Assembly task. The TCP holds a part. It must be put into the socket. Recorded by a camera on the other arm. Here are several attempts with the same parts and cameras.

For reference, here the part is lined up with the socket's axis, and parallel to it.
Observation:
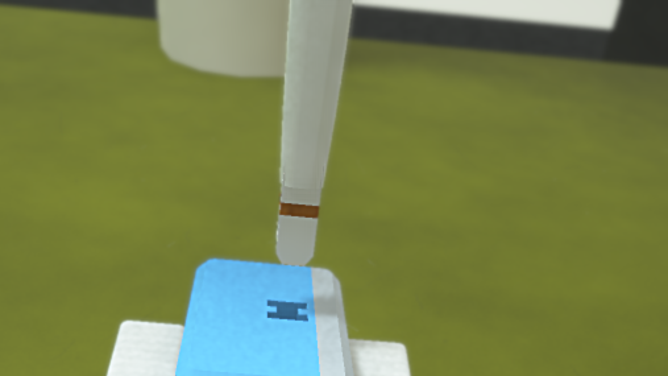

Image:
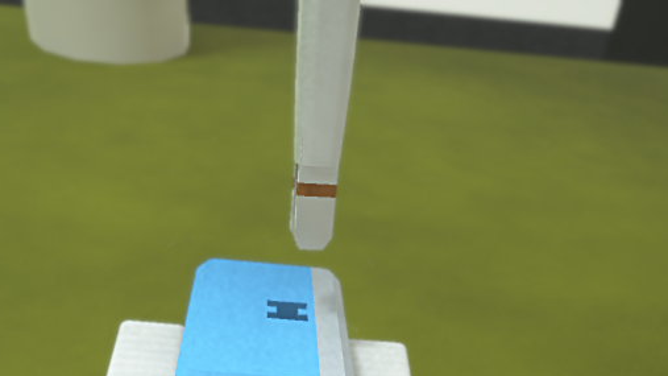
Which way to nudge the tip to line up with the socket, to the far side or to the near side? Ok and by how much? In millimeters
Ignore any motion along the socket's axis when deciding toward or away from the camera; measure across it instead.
0 mm

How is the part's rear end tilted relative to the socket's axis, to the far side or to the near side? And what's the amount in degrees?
far side, 8.3°
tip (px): (309, 247)
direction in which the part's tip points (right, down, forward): [-0.08, 0.92, 0.38]

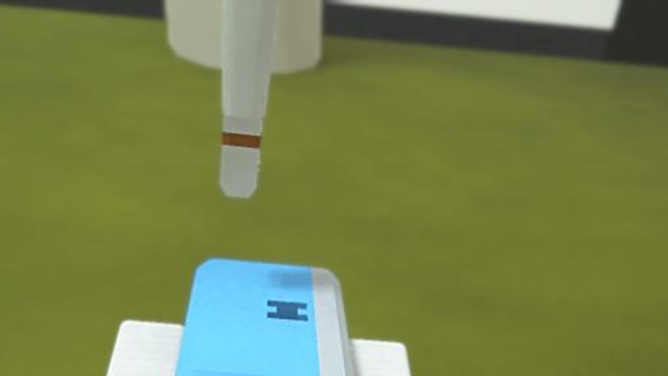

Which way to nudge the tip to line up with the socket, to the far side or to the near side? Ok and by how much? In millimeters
near side, 6 mm

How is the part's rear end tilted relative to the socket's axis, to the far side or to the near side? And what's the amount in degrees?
0.0°
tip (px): (238, 193)
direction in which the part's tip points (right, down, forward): [-0.11, 0.85, 0.51]

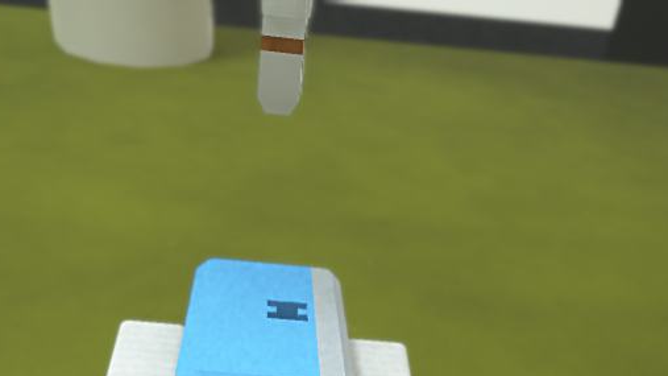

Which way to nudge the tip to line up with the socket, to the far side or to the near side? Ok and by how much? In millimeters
0 mm

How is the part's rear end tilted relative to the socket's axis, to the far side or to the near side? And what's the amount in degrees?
far side, 2.3°
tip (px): (278, 111)
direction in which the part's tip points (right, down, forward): [-0.10, 0.87, 0.48]

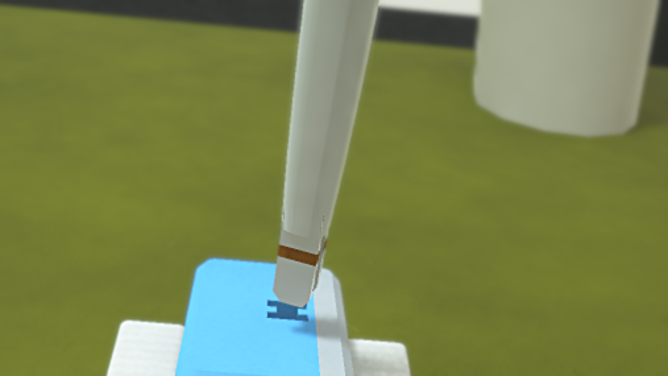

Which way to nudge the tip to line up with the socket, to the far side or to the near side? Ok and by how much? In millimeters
far side, 4 mm

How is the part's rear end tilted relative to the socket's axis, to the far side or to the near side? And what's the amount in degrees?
near side, 8.0°
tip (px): (294, 298)
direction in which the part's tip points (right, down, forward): [-0.14, 0.77, 0.63]

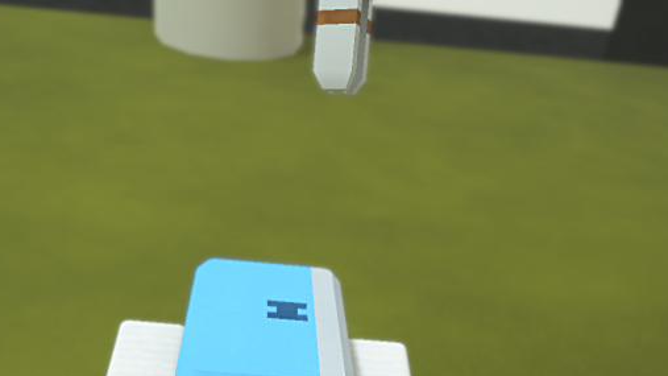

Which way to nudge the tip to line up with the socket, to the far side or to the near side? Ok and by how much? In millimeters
0 mm

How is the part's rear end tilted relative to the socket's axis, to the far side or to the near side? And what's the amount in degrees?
far side, 23.6°
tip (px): (338, 92)
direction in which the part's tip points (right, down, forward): [-0.09, 0.99, 0.13]

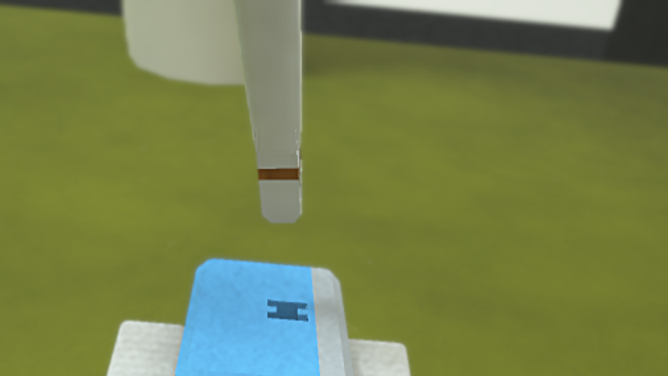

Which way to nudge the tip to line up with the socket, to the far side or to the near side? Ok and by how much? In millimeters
0 mm

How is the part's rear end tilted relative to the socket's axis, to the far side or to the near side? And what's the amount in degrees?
near side, 16.8°
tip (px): (283, 215)
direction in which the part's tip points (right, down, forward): [0.04, 0.68, 0.74]

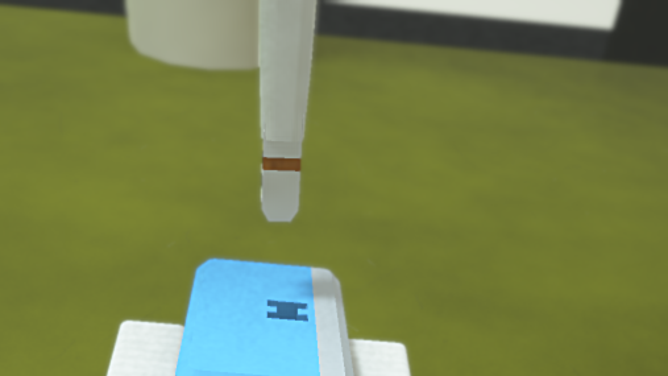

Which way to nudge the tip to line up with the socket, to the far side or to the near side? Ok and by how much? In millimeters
near side, 4 mm

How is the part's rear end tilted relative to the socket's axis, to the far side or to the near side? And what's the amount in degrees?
far side, 2.6°
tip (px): (278, 218)
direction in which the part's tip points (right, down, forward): [-0.05, 0.88, 0.47]
